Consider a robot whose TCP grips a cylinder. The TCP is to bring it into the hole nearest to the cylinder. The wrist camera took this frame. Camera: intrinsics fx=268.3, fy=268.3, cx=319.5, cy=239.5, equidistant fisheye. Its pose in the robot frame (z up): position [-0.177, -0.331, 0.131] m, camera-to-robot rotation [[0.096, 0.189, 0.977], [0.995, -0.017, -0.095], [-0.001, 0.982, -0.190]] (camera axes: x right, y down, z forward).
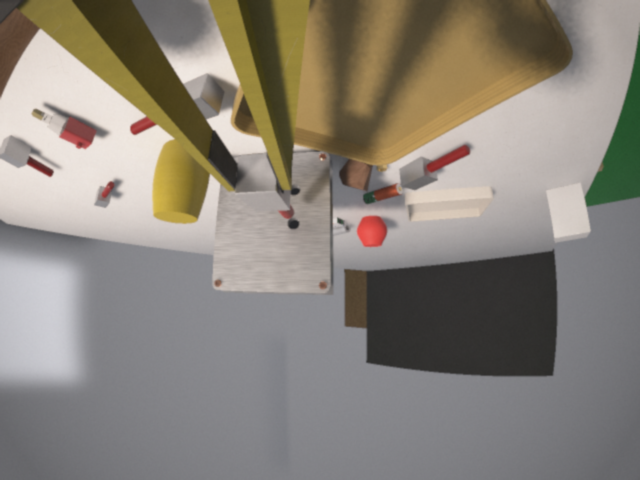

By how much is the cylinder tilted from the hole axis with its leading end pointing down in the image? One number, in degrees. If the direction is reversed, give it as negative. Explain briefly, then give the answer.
Leading end at x=288, y=212
50 mm back along its center line: x=271, y=191
If it were straight, that would be at x=272, y=187
The difference has a component of 4.5 px down in the image
At about 1.65 px/mm, that's 4.5 / 1.65 = 2.7 mm
Its tail end leans asin(2.7 / 50) = 3° that way, so its leading end points up in the image
So: -3
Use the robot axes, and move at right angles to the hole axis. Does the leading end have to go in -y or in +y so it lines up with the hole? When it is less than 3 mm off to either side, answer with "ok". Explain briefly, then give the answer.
Move right ≈ 1.5 mm, along [0.03, 1.00, 0.00]
Move down in the image ≈ 4.2 mm, along [0.00, 0.00, 1.00]
y: 1.5 × 1.0 + 4.2 × 0.0 = 1.5 mm
So: ok
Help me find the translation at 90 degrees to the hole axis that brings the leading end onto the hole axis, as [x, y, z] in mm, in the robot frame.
[0.0, 1.5, 4.2]
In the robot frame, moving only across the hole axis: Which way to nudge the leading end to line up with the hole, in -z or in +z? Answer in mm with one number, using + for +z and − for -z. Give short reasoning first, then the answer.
Move right ≈ 1.5 mm, along [0.03, 1.00, 0.00]
Move down in the image ≈ 4.2 mm, along [0.00, 0.00, 1.00]
z: 1.5 × 0.0 + 4.2 × 1.0 = 4.2 mm
So: 4.2
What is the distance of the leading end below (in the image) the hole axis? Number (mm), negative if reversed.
-4.2
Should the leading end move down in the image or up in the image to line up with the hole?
Down
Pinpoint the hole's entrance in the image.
x=293, y=223
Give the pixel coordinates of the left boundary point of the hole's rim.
x=287, y=223
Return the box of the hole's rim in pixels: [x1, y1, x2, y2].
[287, 217, 299, 229]
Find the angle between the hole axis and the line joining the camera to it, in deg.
17
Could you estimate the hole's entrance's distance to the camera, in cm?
21.2 cm
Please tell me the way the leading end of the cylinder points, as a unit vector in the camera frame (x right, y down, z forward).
[0.07, 0.14, 0.99]
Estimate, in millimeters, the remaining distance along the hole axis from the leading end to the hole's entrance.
Can't tell exactly at this size: probably 2 to 24 mm. A closer look would help.
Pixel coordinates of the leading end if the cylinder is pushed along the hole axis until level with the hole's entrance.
x=291, y=218
